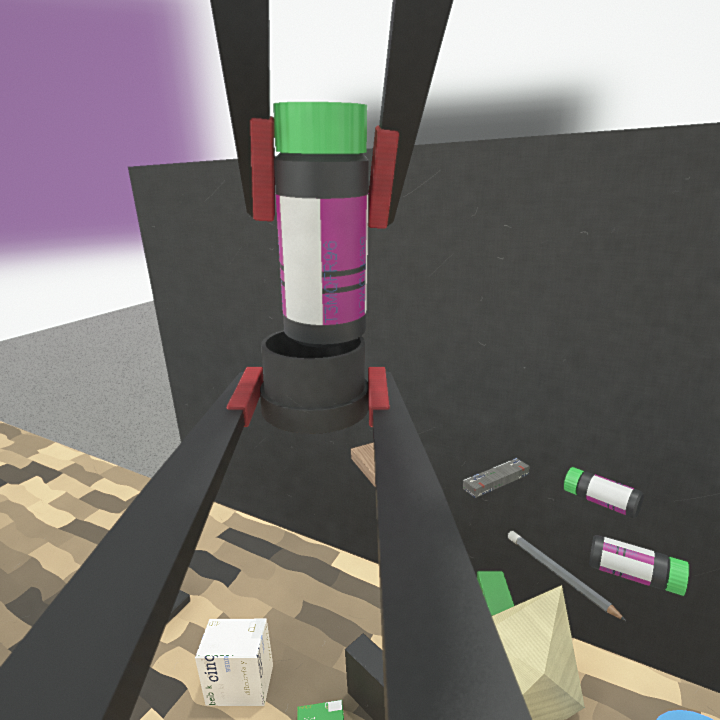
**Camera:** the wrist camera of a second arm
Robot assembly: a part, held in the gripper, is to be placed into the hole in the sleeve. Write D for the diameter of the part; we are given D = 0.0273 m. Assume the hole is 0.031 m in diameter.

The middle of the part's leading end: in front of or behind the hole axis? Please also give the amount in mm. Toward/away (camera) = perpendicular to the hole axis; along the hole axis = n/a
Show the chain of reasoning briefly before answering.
Leading end at (325, 333), hole at (313, 341)
Gap along the axis ≈ 1.0 mm
Pushed straight in, it lands at (325, 336)
Its miss has a component of 4.7 px away from the viewer
Scale that way ≈ 0.96 px/mm
Offset = 4.7 / 0.96 = 4.9 mm
=> 4.9 mm behind
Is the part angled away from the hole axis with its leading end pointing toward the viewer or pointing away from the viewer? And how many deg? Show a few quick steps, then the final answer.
If it were straight, the part would be seen about 72° from end-on
It's seen about 68° from end-on
Its tail end leans 72 - 68 = 4° toward the viewer, so its leading end points away from the viewer
=> 4° away
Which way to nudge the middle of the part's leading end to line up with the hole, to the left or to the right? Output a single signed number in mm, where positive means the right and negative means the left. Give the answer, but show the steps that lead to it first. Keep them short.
Leading end at (325, 333), hole at (313, 341)
Gap along the axis ≈ 1.0 mm
Pushed straight in, it lands at (325, 336)
Its miss has a component of 11.9 px to the right
Scale that way ≈ 3.02 px/mm
Offset = 11.9 / 3.02 = 3.9 mm
=> -3.9
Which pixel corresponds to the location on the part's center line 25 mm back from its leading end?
(323, 259)
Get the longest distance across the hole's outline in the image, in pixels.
95
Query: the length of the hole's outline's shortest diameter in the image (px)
31
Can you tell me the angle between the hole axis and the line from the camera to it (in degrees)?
71
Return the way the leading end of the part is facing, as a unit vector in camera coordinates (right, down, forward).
[-0.01, 0.90, 0.43]
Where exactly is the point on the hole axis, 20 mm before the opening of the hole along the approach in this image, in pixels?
(311, 280)
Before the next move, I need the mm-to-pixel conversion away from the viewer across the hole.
1.0
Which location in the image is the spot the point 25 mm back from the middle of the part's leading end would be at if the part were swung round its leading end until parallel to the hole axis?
(323, 258)
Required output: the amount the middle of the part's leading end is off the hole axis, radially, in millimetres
6.3
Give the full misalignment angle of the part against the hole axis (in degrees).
4
